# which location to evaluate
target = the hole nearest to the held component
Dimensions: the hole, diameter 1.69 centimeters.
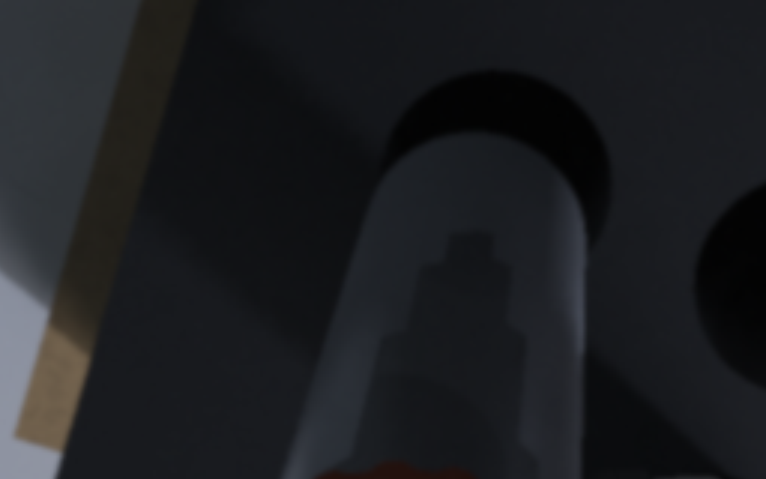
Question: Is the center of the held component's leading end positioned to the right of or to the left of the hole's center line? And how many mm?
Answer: left, 0.8 mm

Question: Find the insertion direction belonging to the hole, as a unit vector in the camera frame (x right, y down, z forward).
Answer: [0.05, -0.26, 0.96]

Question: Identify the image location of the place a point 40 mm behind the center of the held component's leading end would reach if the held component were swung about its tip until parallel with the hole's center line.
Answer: (444, 426)

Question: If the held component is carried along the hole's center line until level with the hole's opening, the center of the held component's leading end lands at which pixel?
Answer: (483, 181)

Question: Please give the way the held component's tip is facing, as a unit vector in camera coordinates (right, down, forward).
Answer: [0.06, -0.26, 0.96]

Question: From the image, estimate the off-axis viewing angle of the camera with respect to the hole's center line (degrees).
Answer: 14°

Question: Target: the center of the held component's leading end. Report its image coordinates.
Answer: (474, 237)

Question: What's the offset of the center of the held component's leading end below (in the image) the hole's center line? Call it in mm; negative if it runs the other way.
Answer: -0.2

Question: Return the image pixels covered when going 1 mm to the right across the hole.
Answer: 13.9

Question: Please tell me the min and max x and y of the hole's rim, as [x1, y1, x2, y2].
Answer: [379, 69, 612, 297]

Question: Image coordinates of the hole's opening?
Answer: (495, 184)
